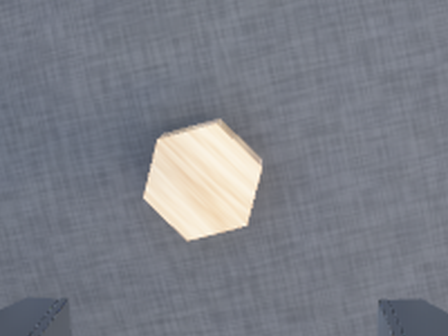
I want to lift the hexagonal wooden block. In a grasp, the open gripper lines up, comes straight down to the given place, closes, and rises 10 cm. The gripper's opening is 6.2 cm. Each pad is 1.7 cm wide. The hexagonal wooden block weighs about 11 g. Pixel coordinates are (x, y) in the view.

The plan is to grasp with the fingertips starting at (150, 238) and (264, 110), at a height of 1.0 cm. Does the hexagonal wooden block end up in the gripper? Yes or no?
Yes
